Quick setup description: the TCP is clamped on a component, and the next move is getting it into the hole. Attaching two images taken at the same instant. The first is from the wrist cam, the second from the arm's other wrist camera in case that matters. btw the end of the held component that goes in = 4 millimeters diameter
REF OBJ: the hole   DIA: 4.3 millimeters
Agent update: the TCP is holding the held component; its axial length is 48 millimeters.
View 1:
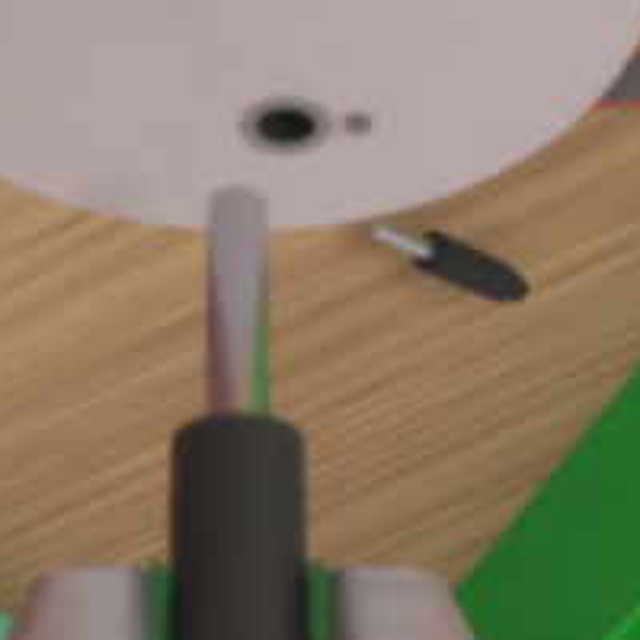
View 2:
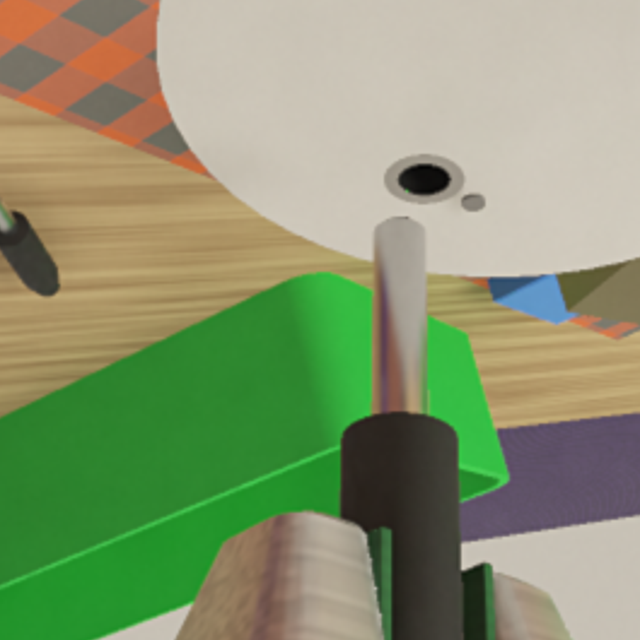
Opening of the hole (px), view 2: (424, 179)
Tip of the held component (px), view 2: (399, 226)
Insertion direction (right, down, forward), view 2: [0.00, -0.86, 0.51]
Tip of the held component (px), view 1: (237, 197)
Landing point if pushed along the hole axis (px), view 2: (399, 158)
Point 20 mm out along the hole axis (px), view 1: (291, 382)

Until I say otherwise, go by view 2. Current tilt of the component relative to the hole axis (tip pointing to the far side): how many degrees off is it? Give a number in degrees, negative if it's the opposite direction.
0
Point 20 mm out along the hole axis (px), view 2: (426, 399)
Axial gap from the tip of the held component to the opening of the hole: 6.6 mm
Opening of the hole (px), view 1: (285, 125)
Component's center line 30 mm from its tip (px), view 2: (399, 604)
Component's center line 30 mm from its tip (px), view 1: (237, 632)

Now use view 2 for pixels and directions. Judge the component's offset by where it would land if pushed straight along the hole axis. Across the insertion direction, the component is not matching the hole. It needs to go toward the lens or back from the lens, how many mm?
Back from the lens, 2.8 mm.

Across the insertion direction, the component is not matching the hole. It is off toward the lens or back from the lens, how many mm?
Toward the lens, 2.8 mm.
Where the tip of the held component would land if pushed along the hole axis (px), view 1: (237, 118)

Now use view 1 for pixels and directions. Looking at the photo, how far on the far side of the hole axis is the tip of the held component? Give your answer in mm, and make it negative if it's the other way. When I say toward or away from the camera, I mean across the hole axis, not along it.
-0.8
